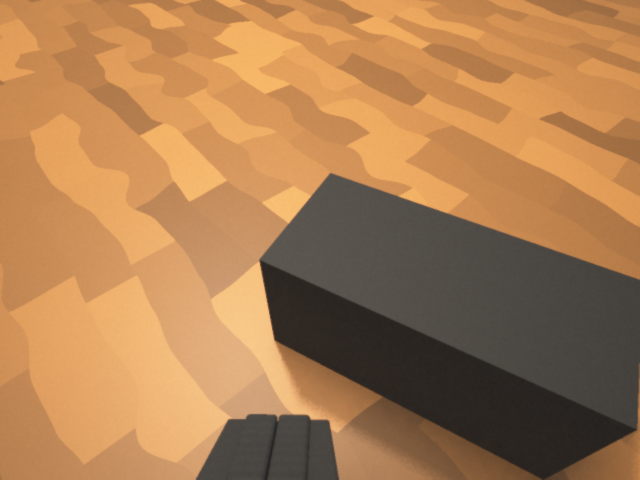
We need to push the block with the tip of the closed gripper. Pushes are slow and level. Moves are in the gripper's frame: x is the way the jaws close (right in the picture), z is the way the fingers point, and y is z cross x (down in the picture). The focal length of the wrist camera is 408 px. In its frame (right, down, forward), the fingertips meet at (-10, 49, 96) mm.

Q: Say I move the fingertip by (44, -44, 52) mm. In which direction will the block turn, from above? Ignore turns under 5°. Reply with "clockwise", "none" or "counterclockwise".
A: clockwise

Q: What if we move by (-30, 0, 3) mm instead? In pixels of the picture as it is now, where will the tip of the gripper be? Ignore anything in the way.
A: (153, 439)

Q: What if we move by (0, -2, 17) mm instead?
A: (285, 400)

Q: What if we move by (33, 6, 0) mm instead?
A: (420, 472)

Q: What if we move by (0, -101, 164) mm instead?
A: (307, 112)

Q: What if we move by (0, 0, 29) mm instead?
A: (289, 385)
